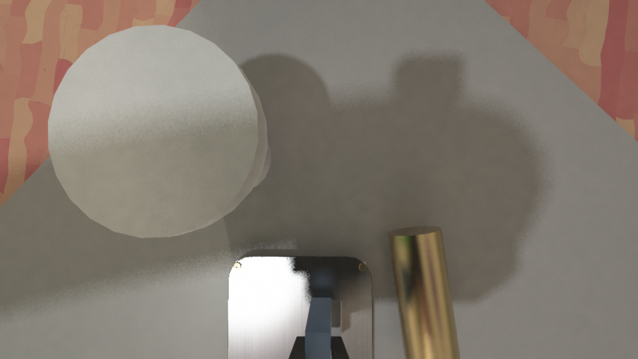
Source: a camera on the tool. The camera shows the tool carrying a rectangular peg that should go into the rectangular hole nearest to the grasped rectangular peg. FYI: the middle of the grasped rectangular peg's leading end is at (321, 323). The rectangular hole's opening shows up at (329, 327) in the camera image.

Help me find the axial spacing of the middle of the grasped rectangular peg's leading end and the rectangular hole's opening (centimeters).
0.93 cm
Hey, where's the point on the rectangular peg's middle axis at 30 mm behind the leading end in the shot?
(318, 356)
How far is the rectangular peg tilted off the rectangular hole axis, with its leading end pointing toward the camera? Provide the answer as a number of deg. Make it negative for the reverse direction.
4
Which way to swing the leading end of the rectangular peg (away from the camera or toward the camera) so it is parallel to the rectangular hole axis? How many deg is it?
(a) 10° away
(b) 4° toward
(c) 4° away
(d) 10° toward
c
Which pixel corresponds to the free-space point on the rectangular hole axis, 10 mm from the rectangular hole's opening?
(330, 335)
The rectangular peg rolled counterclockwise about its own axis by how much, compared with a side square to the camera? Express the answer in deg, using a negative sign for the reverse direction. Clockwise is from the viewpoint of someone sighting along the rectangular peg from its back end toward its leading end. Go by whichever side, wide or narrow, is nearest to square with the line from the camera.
5
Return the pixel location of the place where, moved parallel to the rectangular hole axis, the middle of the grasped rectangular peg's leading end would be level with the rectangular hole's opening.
(321, 316)
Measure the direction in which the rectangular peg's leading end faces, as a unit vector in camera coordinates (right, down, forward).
[0.05, -0.05, 1.00]
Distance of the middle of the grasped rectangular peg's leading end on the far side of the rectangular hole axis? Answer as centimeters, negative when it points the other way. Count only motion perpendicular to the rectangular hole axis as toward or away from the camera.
-0.59
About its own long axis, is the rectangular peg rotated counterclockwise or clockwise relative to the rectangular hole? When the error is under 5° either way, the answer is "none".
none
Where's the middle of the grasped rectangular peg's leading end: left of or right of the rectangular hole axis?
Left
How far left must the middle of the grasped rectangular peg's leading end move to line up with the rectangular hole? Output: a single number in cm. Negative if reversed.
-0.46
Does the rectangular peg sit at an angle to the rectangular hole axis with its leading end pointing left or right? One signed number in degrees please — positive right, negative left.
1
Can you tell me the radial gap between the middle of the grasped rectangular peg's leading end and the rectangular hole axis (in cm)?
0.75 cm
